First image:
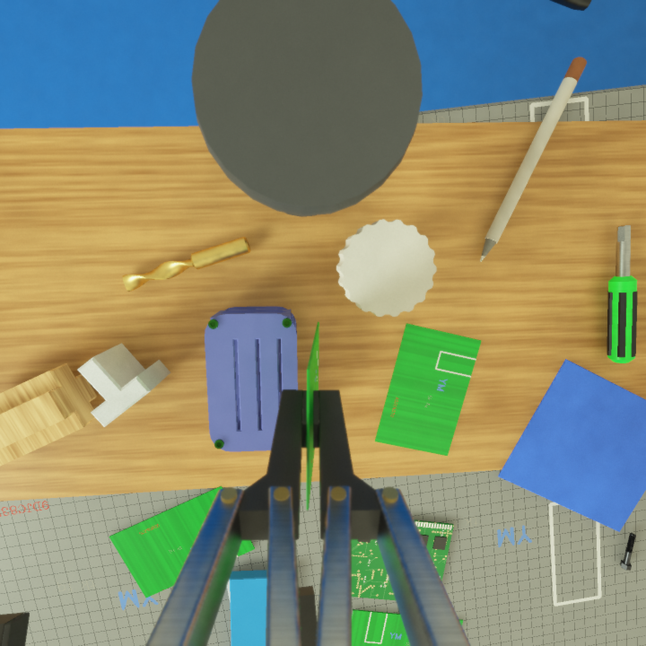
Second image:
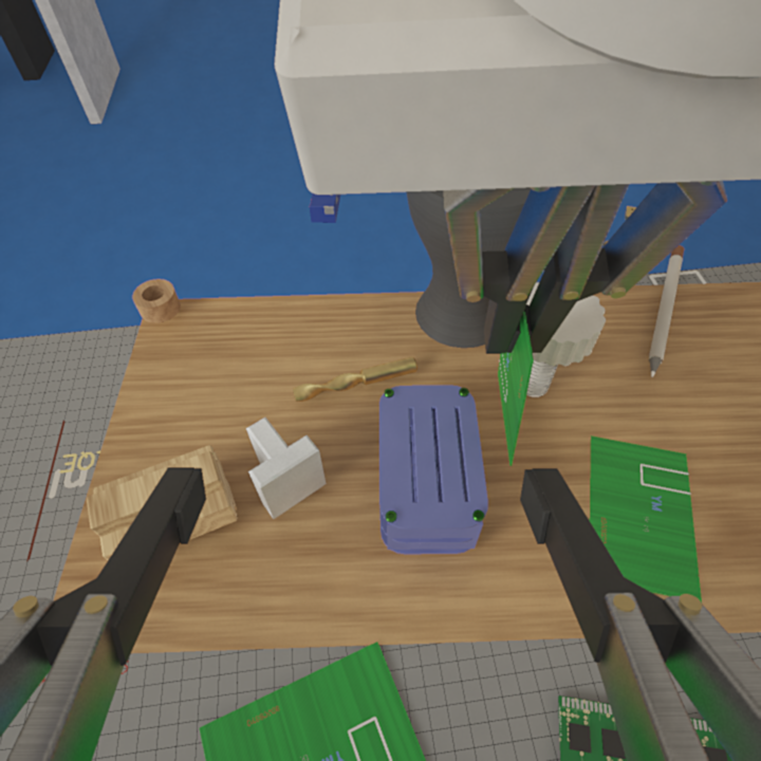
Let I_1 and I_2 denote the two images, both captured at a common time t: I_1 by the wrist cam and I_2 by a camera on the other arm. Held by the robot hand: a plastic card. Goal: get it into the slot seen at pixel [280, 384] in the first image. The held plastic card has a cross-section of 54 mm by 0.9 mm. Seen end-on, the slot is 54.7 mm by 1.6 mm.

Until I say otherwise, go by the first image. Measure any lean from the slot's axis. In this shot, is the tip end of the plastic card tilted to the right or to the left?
It's tilted to the right.
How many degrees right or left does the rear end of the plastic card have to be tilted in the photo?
5° right.
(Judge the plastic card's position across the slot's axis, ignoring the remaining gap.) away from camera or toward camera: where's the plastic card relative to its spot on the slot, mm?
toward camera, 12 mm
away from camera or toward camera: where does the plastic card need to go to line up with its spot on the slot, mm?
away from camera, 12 mm
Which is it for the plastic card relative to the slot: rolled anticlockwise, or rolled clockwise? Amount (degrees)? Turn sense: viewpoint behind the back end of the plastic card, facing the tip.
1° clockwise
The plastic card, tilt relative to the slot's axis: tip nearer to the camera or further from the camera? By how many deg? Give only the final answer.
2° nearer
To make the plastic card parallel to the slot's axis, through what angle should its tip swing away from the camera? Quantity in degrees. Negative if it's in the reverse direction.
2
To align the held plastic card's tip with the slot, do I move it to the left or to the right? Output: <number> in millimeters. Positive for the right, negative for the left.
-22
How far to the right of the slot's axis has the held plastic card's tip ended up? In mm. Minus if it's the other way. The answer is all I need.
22
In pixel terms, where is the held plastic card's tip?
[317, 369]
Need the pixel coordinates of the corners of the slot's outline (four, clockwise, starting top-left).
[277, 340], [280, 340], [282, 427], [280, 427]
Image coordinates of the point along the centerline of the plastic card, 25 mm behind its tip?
[315, 384]
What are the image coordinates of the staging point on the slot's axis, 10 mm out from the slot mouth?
[279, 390]
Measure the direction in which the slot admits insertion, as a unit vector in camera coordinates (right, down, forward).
[-0.06, -0.15, 0.99]
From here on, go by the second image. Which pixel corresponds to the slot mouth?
[461, 451]
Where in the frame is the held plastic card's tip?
[504, 418]
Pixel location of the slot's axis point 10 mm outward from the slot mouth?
[463, 441]
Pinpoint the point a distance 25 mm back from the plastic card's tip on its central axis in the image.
[508, 391]
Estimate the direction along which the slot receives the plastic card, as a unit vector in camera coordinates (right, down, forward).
[0.01, 0.60, 0.80]
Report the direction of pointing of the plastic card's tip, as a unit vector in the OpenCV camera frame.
[0.11, 0.56, 0.82]
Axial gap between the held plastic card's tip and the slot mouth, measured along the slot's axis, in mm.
12 mm
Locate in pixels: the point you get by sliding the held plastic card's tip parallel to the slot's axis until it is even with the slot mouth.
[500, 430]
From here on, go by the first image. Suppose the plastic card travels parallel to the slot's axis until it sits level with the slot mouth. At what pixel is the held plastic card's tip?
[316, 363]
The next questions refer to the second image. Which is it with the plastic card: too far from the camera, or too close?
Too far from the camera, 19 mm.
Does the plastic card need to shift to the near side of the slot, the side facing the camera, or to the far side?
near
